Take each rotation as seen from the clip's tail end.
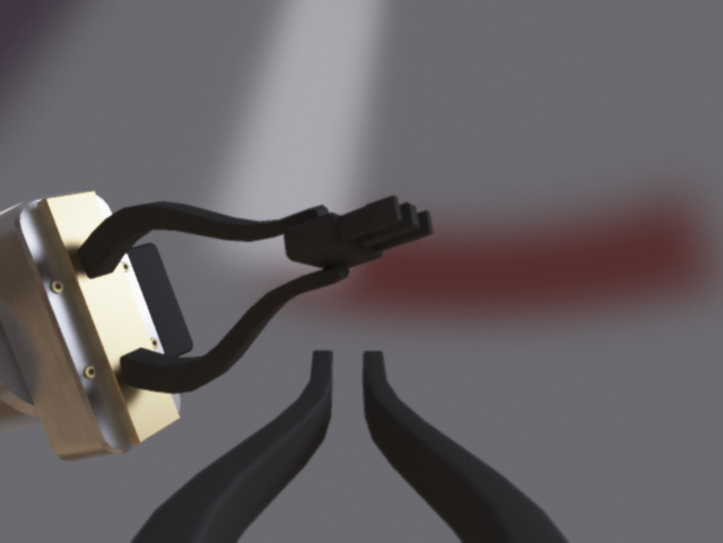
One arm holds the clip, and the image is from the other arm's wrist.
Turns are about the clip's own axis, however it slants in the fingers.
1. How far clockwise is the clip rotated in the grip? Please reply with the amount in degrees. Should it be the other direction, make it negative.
-22.2

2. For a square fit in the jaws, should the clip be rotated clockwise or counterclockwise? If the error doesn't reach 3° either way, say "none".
Clockwise
